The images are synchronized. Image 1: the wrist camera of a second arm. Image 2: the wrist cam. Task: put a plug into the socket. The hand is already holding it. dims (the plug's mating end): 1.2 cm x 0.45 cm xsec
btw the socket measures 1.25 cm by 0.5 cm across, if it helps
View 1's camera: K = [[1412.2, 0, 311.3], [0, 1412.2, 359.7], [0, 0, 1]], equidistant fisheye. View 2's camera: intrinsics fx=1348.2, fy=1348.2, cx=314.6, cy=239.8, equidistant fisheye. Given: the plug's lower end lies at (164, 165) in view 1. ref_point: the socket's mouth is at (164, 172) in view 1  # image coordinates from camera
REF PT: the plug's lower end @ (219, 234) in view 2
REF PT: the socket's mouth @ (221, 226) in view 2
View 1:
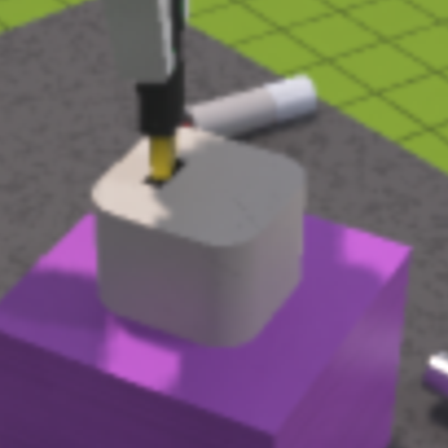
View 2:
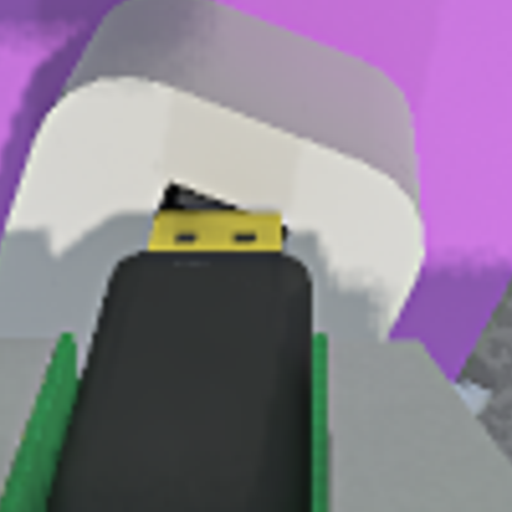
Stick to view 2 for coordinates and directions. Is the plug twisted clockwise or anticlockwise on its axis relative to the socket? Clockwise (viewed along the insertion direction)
Anticlockwise
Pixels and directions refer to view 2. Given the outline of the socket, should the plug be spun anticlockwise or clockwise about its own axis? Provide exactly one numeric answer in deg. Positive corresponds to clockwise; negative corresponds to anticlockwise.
23
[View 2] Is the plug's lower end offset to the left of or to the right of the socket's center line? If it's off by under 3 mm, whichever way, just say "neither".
neither
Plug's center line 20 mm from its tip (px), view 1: (161, 88)
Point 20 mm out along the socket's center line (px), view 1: (163, 97)
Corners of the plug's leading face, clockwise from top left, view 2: (155, 212), (282, 212), (283, 255), (157, 255)
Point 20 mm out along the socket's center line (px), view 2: (198, 333)
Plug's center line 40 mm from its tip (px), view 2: (184, 483)
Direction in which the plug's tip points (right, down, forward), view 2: [0.00, -0.43, 0.90]
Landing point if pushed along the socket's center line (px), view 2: (221, 225)
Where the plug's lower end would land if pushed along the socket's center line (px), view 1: (164, 172)
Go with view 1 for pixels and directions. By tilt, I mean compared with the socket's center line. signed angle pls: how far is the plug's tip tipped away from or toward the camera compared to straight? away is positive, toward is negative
-2°
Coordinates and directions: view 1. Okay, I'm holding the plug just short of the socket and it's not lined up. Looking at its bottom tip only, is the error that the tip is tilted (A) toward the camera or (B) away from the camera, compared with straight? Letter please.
A
